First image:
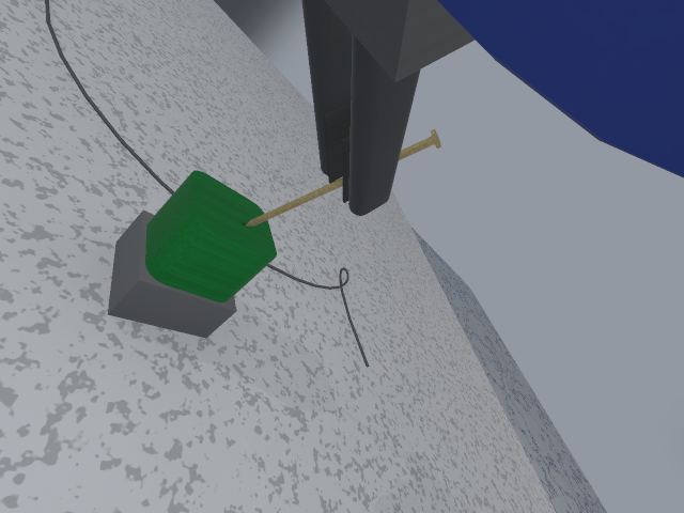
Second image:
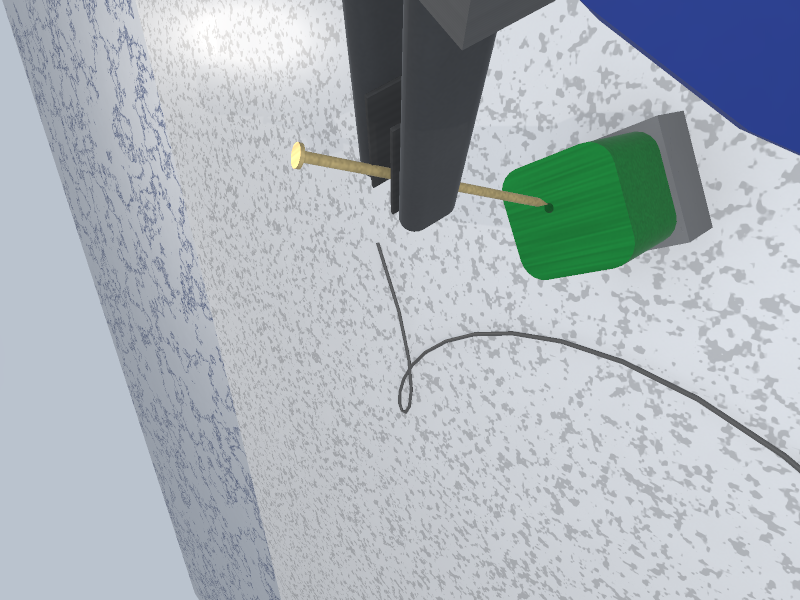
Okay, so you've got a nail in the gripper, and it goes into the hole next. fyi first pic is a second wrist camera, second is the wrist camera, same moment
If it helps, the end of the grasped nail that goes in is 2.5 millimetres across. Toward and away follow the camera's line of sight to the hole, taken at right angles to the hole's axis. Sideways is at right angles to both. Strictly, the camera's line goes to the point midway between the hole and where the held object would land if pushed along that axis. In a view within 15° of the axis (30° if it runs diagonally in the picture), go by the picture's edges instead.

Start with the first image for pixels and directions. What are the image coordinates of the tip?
(245, 226)
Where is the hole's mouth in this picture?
(244, 224)
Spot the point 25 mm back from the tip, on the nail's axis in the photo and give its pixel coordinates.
(296, 202)
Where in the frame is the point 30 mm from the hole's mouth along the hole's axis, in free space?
(297, 171)
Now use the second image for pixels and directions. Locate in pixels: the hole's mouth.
(548, 208)
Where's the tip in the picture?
(546, 204)
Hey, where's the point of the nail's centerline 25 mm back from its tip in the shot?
(483, 191)
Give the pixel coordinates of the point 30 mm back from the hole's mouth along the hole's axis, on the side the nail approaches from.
(486, 230)
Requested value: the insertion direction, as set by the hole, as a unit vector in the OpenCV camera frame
[0.72, -0.31, 0.63]
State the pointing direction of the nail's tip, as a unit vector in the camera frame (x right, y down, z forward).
[0.84, 0.03, 0.55]
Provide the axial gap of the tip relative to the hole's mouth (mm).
0.5
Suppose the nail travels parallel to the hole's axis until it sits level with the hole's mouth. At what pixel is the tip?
(547, 203)
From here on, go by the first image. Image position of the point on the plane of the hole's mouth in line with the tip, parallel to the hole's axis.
(244, 226)
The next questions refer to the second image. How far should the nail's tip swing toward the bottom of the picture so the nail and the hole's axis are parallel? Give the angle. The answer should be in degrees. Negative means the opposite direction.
-20
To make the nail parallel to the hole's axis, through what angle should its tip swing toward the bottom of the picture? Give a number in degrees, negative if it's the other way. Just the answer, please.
-20
